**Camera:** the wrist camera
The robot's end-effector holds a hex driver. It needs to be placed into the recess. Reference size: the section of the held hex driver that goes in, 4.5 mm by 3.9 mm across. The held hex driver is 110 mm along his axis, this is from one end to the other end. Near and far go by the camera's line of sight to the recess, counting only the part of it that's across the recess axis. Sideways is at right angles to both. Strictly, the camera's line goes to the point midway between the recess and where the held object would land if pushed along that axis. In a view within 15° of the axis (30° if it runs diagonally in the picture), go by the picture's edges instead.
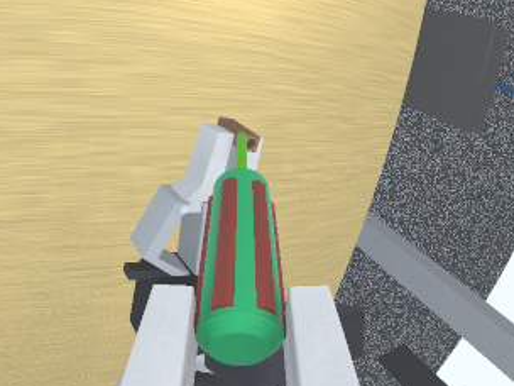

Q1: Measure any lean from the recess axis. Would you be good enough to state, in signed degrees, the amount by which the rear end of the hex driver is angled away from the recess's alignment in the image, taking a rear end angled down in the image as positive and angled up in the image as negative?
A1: +20°
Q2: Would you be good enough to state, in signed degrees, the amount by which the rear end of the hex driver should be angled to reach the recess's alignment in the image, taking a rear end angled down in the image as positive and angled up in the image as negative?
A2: -20°
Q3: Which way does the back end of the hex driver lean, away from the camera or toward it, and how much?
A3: Toward the camera, 25 degrees.
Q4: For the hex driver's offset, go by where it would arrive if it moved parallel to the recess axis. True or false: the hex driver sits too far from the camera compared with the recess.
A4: False
